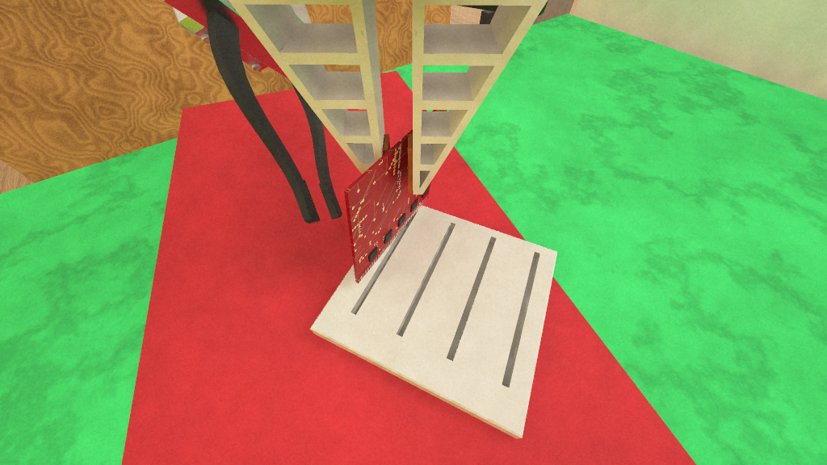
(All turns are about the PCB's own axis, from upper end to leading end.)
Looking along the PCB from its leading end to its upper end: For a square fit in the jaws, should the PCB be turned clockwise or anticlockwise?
Clockwise
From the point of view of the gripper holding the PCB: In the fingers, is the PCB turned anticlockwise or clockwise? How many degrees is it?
30° clockwise
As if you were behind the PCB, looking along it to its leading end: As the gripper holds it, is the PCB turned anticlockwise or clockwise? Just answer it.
Clockwise
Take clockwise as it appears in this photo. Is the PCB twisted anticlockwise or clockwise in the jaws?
Clockwise
